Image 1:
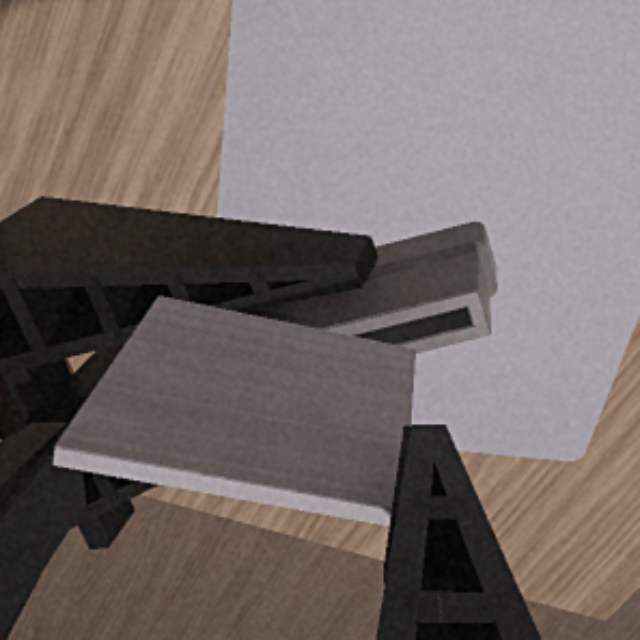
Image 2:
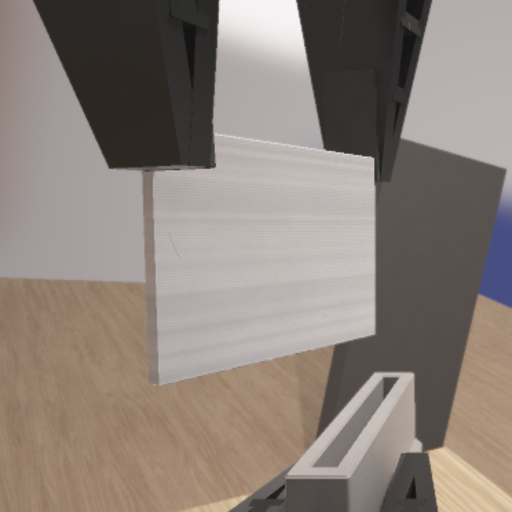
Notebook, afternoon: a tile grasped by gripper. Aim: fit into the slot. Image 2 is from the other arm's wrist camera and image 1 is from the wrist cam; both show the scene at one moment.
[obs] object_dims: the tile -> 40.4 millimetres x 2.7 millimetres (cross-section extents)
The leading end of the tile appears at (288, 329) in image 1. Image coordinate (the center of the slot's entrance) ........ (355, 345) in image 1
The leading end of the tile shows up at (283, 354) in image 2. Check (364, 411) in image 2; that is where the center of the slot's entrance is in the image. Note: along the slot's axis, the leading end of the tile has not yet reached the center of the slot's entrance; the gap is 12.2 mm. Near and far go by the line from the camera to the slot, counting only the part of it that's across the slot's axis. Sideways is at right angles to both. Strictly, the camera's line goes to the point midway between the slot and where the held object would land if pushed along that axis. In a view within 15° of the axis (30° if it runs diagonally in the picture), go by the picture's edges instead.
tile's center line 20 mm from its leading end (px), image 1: (260, 407)
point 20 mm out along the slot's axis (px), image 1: (337, 415)
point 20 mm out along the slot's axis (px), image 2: (361, 304)
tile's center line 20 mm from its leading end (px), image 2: (281, 238)
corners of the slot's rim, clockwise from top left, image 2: (383, 375), (399, 375), (335, 466), (310, 466)
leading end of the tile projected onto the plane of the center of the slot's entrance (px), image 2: (285, 423)
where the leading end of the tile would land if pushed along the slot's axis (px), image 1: (303, 293)

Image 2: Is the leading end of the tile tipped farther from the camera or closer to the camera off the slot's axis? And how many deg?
1° closer

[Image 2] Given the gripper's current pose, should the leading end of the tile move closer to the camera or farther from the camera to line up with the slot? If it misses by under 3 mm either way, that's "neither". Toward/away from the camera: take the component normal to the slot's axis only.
neither

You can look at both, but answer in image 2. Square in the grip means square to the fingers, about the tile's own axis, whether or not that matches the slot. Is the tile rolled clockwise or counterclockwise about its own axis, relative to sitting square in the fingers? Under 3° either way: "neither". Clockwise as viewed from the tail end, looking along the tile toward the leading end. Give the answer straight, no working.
clockwise

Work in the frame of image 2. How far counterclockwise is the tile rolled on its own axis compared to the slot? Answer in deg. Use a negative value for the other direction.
-30

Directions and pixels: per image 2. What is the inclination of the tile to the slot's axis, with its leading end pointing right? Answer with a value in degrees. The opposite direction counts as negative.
-1

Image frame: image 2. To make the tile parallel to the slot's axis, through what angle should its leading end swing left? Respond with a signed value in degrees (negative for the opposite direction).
-1
